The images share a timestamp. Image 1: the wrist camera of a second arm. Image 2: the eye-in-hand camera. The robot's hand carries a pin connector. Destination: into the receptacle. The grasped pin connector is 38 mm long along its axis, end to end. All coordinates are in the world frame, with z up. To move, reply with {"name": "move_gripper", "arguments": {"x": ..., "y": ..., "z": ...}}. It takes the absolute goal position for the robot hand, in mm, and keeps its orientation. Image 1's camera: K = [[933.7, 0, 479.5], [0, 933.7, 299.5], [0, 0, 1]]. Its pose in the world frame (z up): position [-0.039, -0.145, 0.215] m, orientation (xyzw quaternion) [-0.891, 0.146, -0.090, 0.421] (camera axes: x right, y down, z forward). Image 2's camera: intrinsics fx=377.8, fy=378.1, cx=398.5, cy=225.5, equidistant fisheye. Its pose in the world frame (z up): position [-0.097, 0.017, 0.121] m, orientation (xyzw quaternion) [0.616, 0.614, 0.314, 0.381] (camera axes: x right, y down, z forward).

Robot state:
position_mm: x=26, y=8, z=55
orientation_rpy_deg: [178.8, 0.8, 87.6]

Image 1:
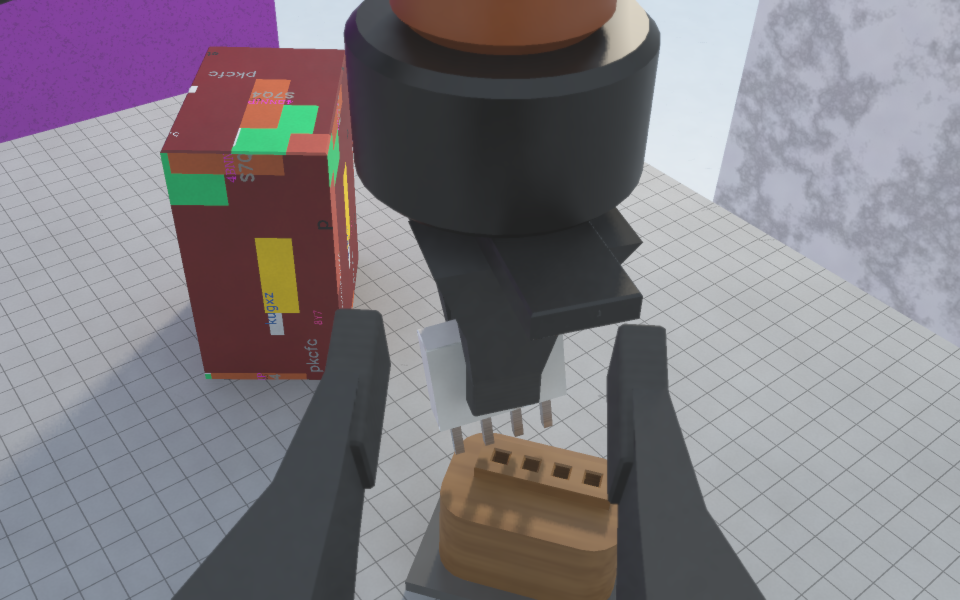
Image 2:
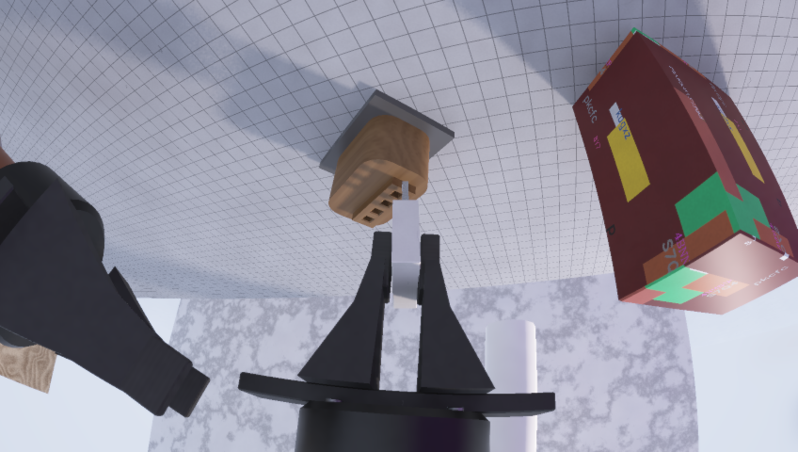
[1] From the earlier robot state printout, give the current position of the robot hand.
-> x=26, y=8, z=55
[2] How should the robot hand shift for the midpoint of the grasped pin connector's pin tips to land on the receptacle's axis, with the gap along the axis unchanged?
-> {"name": "move_gripper", "arguments": {"x": 34, "y": -3, "z": 55}}
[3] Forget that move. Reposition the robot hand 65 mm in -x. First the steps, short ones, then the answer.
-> Now at x=26, y=8, z=55
Move by x=-65, y=0, z=0
x: 26 - 65 = -39
y: 8 + 0 = 8
z: 55 + 0 = 55
Answer: {"name": "move_gripper", "arguments": {"x": -39, "y": 8, "z": 55}}
